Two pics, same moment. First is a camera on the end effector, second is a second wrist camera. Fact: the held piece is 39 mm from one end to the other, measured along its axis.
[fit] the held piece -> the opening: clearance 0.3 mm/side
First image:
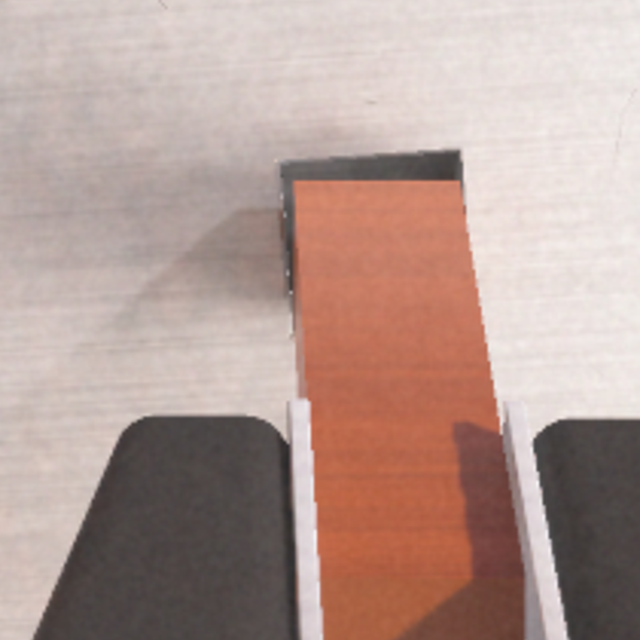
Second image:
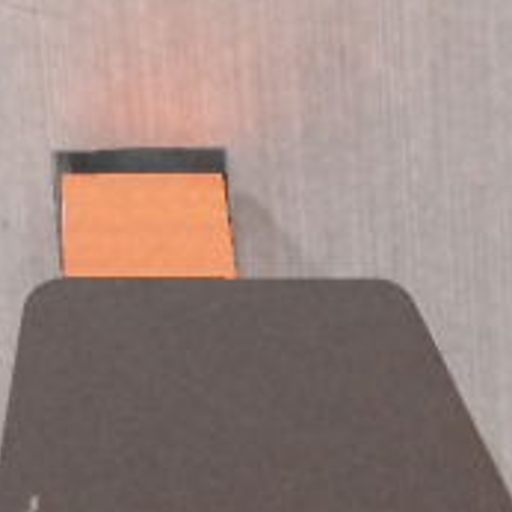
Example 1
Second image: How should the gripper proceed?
Swing the held piece's back end 7° left, pivoting on its tip. Twist it 4° counterclockwise, as seen from its back end. Then guide it straight in.
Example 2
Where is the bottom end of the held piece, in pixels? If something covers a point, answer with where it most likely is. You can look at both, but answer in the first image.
[376, 256]
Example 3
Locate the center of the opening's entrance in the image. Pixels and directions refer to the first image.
[374, 243]
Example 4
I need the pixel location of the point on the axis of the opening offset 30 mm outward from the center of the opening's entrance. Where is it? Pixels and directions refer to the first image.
[405, 454]
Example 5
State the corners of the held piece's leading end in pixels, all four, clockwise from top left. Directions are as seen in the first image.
[294, 180], [459, 180], [457, 331], [294, 330]
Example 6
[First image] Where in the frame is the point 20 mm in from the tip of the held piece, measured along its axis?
[396, 443]
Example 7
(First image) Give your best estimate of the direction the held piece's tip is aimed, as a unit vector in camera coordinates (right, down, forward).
[0.10, -0.32, 0.94]
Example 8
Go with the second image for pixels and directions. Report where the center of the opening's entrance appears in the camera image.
[145, 229]
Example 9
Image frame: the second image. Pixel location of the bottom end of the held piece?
[142, 246]
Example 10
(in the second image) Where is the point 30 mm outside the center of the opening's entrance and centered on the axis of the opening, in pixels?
[82, 511]
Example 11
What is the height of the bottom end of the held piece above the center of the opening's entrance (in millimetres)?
2
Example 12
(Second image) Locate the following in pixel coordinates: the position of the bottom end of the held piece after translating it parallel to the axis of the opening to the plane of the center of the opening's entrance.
[145, 229]
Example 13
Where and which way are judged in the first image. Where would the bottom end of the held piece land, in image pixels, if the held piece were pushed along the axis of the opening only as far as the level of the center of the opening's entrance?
[374, 244]
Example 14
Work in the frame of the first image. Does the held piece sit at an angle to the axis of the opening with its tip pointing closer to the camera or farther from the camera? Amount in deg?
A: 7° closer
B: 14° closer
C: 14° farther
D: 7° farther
A
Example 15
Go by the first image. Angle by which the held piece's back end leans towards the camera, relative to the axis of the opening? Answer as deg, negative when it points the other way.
-7
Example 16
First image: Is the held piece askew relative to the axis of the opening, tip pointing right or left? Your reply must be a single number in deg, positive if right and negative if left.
1
